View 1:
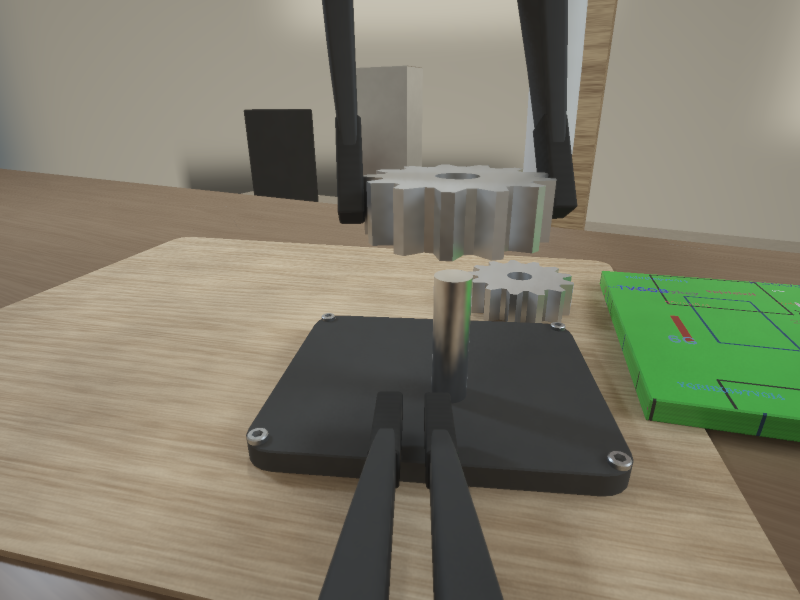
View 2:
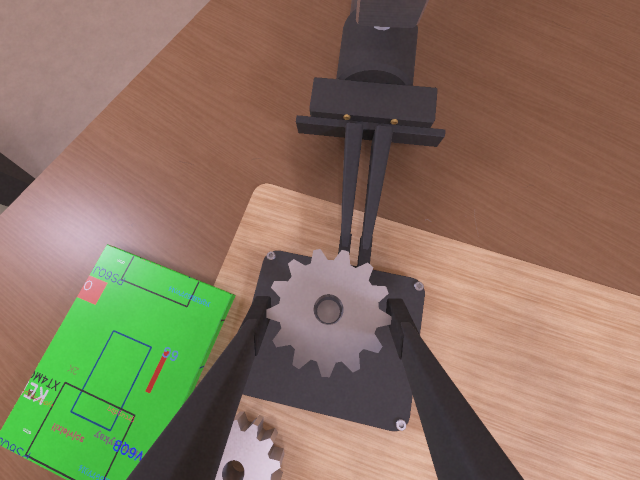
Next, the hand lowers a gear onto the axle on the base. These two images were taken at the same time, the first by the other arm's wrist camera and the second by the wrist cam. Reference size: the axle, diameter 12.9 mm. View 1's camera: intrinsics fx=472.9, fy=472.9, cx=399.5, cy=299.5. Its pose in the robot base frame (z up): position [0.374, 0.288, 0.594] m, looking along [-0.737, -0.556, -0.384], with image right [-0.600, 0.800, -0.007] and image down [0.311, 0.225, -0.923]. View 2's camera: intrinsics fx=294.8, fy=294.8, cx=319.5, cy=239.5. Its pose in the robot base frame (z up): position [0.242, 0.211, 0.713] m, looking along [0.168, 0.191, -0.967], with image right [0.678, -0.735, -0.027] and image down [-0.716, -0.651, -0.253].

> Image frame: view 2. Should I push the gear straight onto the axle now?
Yes. It's lined up and straight, so guide it straight on.
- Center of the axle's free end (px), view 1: (453, 275)
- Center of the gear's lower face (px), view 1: (455, 233)
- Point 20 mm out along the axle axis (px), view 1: (455, 215)
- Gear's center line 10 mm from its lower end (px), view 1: (456, 202)
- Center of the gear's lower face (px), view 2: (328, 310)
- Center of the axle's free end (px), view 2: (328, 311)
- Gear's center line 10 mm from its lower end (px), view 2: (328, 309)
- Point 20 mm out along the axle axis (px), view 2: (328, 310)
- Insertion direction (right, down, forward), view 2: [0.03, 0.25, 0.97]
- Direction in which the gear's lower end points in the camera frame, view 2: [0.03, 0.25, 0.97]
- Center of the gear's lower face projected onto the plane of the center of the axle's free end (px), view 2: (328, 310)
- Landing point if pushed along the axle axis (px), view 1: (453, 275)
